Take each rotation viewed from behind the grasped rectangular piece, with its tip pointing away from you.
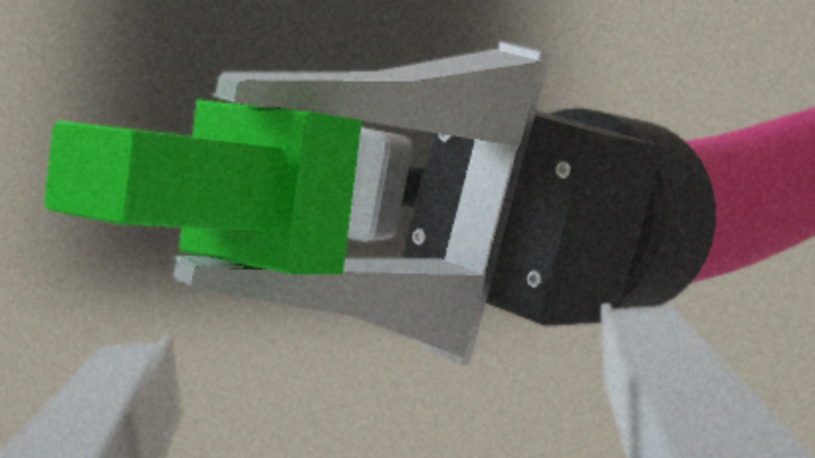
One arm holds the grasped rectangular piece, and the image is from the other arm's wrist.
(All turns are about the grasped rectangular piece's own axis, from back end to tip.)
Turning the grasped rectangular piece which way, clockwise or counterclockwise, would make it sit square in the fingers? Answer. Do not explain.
counterclockwise

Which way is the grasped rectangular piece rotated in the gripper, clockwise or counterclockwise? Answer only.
clockwise
